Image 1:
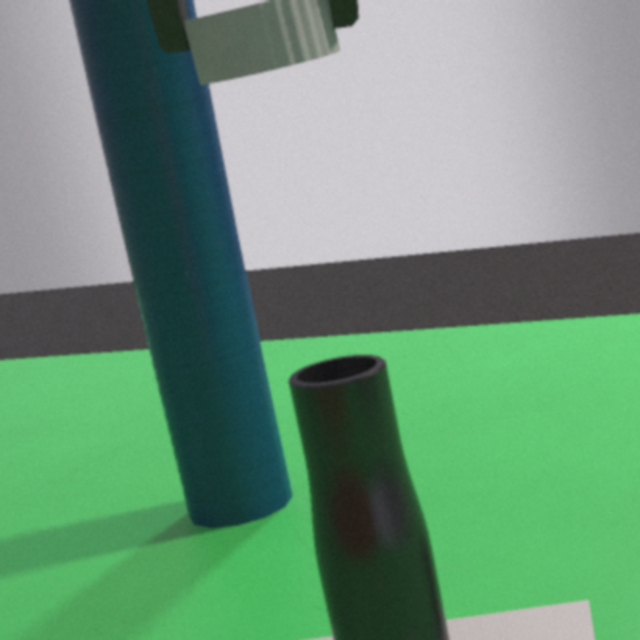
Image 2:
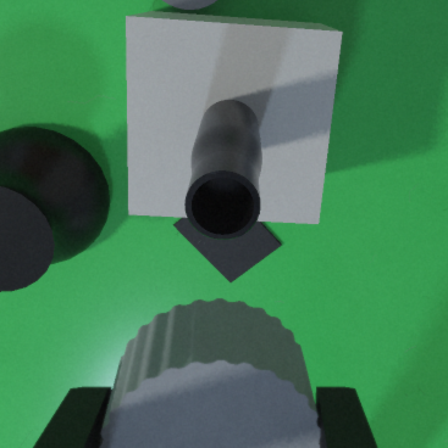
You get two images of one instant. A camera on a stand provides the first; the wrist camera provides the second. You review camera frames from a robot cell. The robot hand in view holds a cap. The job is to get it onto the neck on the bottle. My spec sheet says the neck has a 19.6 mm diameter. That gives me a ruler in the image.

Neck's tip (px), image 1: (336,369)
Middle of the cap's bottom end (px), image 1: (270,67)
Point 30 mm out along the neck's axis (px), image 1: (306,219)
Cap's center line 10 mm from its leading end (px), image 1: (256,12)
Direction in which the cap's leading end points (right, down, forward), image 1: [0.22, 0.93, 0.28]
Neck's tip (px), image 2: (222,206)
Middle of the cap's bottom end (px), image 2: (213,378)
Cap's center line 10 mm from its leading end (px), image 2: (212,439)
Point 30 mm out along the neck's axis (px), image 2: (217,269)
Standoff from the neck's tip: 58.8 mm
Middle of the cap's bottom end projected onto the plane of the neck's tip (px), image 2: (225,205)
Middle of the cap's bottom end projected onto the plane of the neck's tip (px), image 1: (332,370)
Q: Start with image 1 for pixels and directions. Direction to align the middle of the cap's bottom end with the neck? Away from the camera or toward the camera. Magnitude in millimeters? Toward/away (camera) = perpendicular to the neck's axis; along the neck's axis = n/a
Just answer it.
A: Away, 0.2 mm
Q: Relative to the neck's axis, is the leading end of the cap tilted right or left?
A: Right
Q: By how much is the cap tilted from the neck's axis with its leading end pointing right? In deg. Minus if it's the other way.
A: 3
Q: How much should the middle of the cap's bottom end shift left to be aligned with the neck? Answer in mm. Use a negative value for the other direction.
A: -0.8
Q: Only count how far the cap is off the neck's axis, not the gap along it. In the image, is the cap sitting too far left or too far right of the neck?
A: Left
